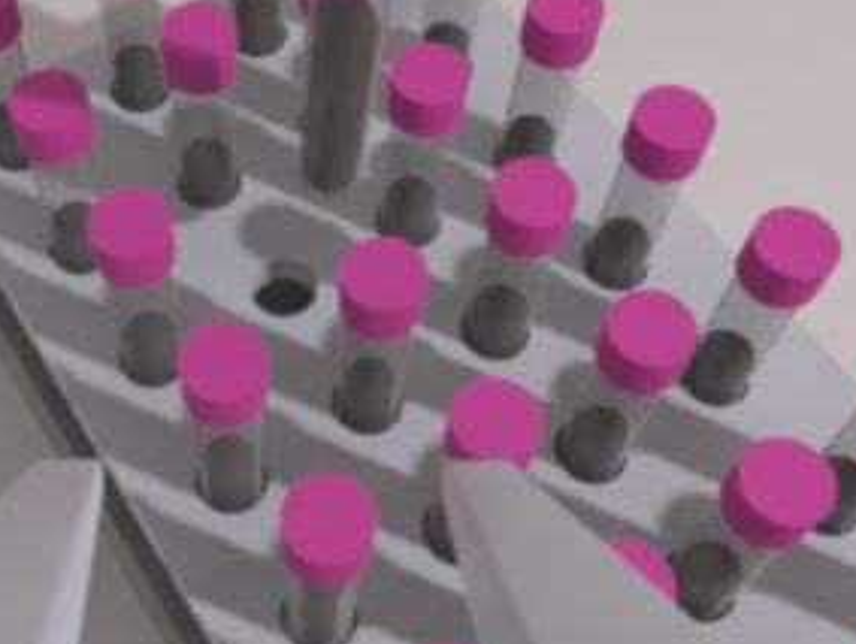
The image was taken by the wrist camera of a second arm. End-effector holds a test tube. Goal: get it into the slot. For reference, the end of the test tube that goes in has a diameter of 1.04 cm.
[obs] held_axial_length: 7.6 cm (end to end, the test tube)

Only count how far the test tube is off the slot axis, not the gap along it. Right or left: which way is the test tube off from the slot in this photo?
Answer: It's off to the right.
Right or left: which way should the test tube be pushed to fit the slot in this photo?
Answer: It should be pushed to the left.
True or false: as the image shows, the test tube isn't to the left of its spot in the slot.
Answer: True
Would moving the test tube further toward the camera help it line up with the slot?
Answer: Yes
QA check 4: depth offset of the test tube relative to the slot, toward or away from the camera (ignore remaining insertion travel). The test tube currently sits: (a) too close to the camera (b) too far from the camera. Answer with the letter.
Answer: b
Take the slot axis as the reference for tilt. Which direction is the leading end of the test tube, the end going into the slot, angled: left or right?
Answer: left
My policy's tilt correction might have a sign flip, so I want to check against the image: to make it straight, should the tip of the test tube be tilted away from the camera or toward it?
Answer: The tip should be tilted toward the camera.
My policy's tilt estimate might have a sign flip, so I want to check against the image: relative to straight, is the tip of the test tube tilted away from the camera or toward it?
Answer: The tip is tilted away from the camera.
